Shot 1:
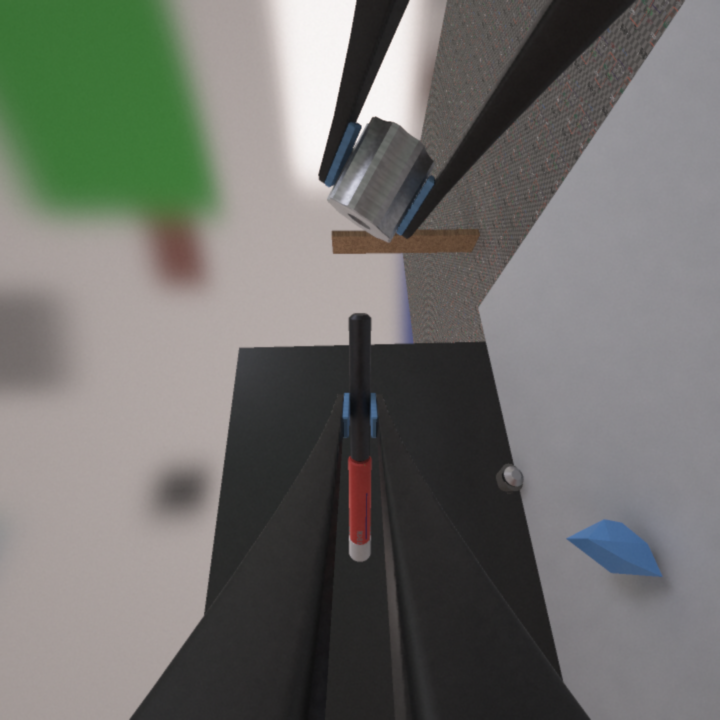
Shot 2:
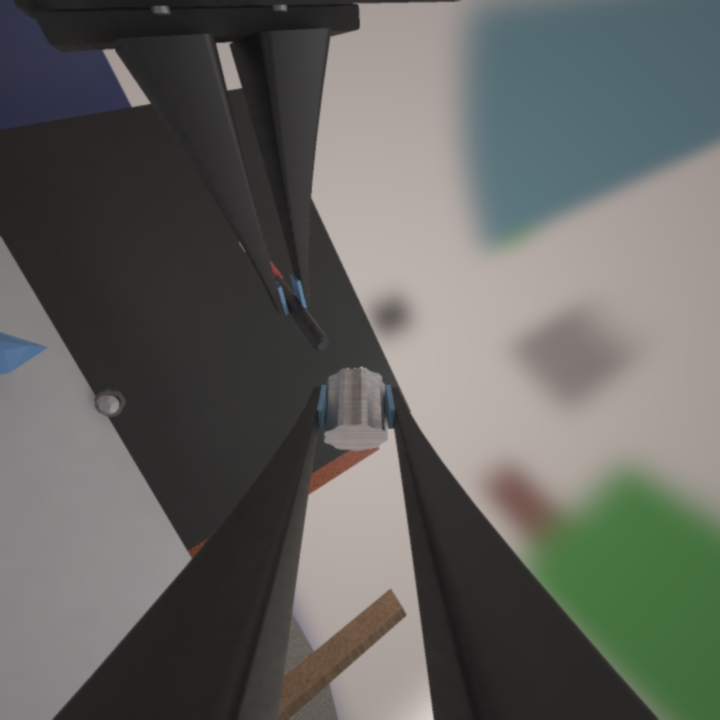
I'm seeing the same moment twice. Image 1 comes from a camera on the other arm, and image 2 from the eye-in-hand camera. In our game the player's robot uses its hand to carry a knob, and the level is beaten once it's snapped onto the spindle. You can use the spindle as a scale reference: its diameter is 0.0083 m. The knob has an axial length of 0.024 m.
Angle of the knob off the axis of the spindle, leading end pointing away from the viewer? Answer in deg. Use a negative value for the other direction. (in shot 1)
-2
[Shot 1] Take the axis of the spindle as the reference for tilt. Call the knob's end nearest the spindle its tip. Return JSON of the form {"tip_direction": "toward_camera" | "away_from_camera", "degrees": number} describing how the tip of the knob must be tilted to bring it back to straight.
{"tip_direction": "away_from_camera", "degrees": 2}
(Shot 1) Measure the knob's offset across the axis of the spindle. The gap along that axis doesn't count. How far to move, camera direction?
4.7 mm away from the camera.
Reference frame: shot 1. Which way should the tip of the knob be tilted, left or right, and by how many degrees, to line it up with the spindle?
Right, 31 degrees
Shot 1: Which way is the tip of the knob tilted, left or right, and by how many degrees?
Left, 31 degrees
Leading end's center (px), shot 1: (359, 221)
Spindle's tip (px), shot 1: (360, 314)
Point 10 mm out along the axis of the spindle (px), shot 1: (360, 285)
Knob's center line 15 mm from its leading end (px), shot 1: (384, 176)
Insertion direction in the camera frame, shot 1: [0.00, 0.95, 0.30]
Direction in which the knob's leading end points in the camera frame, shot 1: [-0.52, 0.82, 0.22]
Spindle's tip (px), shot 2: (322, 346)
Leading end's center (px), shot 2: (355, 383)
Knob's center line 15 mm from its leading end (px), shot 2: (355, 416)
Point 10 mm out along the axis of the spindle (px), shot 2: (332, 359)
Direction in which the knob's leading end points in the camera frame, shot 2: [-0.01, -0.79, 0.61]
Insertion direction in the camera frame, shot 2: [-0.53, -0.65, 0.54]
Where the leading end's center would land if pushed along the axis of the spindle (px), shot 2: (322, 339)
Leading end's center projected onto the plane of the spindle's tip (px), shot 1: (359, 316)
